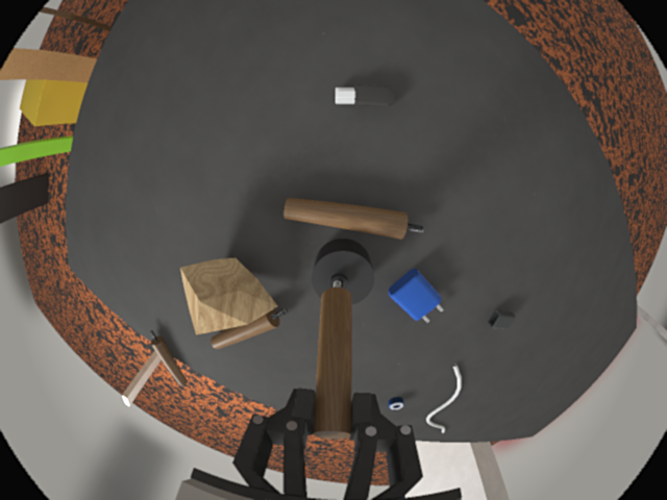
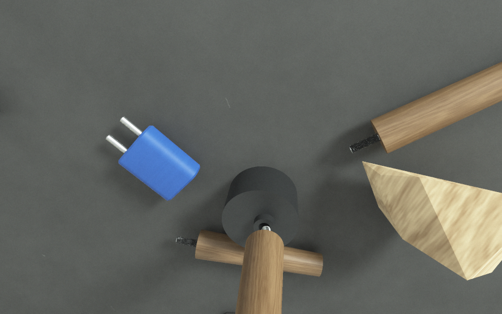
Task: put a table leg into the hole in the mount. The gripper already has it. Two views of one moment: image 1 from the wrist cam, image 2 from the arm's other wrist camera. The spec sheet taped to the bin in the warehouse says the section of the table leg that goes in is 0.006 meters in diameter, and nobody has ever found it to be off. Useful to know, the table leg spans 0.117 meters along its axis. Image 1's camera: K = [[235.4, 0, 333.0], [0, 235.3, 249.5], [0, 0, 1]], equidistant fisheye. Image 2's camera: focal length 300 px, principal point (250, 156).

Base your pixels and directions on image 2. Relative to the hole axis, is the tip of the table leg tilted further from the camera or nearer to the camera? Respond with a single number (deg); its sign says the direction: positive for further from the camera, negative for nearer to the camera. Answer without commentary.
9

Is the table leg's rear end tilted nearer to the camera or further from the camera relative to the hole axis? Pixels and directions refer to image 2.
Nearer

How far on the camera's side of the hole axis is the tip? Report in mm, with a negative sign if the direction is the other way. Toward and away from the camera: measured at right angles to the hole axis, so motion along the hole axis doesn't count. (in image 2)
-1

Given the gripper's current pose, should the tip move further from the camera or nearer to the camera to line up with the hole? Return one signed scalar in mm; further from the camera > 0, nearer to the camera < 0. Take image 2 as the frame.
-1

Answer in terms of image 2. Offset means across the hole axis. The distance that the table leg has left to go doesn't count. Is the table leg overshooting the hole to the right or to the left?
right

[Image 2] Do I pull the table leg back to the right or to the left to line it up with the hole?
left
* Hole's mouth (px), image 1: (338, 284)
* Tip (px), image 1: (337, 283)
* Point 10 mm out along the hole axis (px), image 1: (338, 290)
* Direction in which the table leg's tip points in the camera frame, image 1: [0.03, -0.51, 0.86]
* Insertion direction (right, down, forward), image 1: [0.03, -0.37, 0.93]
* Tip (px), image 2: (266, 229)
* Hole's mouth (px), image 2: (264, 227)
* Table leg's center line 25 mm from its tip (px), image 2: (263, 253)
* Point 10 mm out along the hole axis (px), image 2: (263, 238)
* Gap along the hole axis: 1 mm
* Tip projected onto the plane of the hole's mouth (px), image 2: (266, 228)
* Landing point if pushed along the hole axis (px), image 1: (337, 283)
